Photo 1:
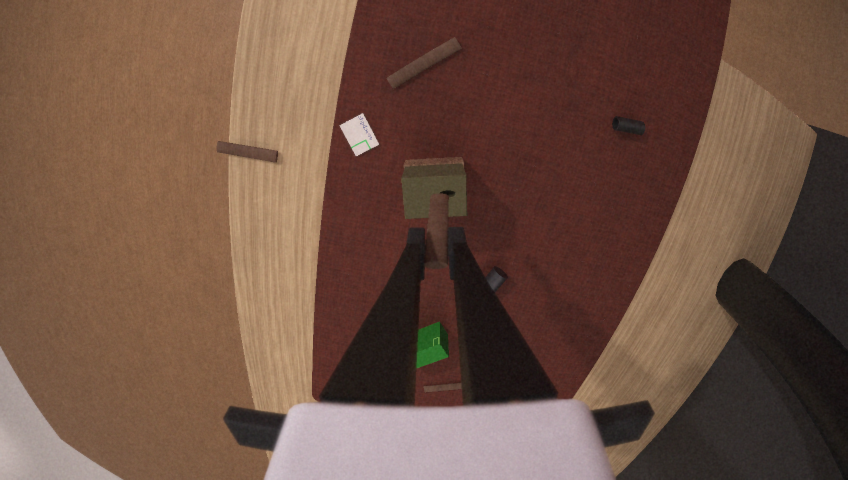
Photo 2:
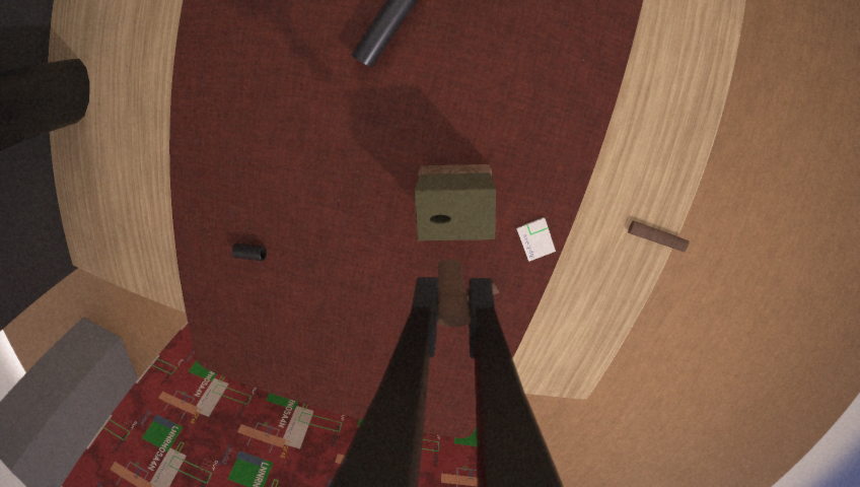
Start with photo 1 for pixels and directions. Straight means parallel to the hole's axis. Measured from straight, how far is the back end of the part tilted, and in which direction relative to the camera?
11°, away from the camera

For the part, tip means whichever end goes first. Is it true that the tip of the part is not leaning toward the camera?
No

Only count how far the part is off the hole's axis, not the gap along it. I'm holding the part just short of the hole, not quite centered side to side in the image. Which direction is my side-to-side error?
Leftward.

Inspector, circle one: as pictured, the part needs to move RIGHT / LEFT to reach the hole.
Right

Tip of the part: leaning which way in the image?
Right

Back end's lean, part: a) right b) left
b

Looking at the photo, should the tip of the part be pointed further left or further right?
It should be pointed further left.

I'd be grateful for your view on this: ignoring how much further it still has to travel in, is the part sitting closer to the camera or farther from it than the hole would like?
closer

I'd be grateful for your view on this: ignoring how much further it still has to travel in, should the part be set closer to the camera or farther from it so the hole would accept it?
farther

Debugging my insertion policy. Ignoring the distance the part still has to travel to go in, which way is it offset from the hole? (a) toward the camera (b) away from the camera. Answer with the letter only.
a
